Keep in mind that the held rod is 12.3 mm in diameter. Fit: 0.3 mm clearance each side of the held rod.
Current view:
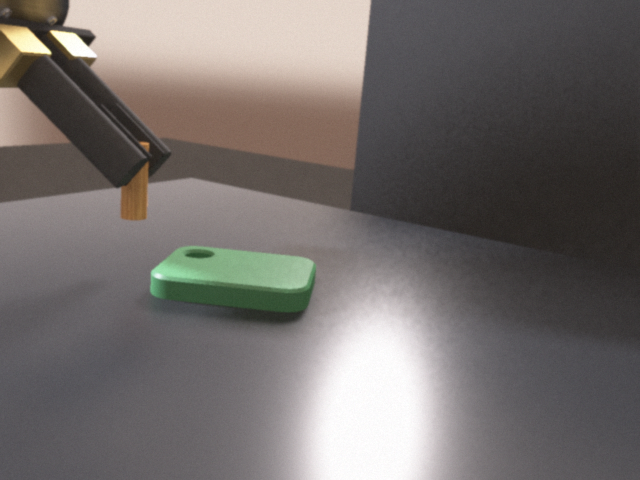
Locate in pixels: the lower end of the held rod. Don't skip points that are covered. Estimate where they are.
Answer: (133, 217)
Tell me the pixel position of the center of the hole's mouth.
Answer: (198, 253)
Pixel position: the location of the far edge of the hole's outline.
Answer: (197, 249)
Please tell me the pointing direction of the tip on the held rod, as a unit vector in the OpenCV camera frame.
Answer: [-0.09, 0.97, 0.24]
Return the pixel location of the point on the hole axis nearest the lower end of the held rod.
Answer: (199, 227)
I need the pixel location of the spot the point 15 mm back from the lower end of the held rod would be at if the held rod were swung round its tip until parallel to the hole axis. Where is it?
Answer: (134, 186)
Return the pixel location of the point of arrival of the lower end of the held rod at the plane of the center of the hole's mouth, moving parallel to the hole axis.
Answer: (133, 243)
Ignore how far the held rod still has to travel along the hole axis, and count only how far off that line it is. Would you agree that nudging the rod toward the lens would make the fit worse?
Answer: No
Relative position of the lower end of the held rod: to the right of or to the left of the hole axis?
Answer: left
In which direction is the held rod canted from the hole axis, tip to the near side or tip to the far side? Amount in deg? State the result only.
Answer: 0 degrees
